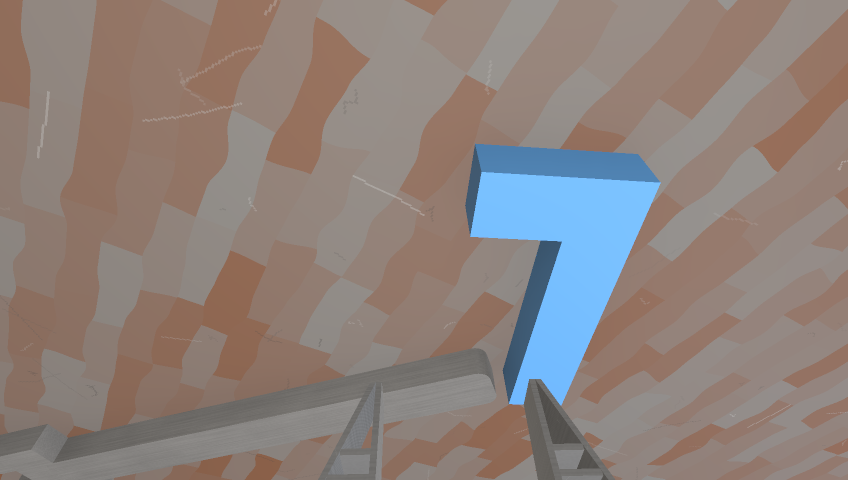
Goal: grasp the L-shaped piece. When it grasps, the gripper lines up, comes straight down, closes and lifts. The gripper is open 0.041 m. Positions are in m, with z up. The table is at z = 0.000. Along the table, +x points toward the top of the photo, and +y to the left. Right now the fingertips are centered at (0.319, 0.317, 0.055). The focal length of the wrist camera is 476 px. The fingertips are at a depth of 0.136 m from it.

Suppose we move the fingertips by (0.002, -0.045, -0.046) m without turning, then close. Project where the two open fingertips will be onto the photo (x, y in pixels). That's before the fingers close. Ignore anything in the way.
(512, 278) and (625, 276)

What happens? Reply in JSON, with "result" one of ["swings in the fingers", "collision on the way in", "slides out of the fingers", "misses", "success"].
{"result": "success"}
